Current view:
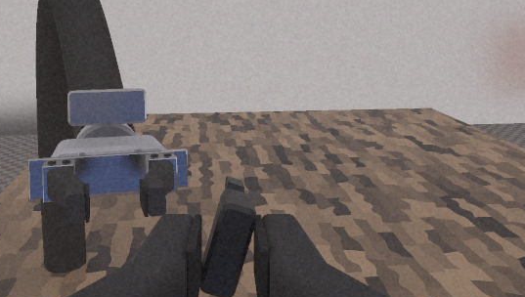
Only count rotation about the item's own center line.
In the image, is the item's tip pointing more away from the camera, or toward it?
away

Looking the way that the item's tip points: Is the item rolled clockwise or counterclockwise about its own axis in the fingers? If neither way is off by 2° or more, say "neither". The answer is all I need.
clockwise

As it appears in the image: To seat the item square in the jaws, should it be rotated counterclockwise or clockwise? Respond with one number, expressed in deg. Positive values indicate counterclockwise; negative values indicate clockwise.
16
